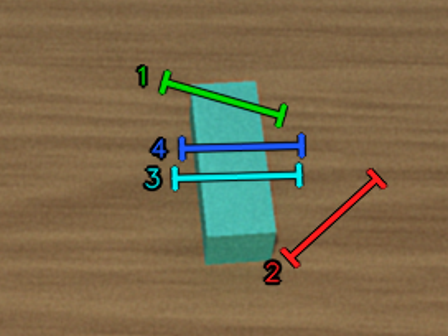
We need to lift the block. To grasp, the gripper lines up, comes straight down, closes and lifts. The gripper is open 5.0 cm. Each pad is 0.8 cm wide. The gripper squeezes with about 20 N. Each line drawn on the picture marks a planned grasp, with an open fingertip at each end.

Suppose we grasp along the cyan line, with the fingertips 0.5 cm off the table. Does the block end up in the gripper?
Yes.
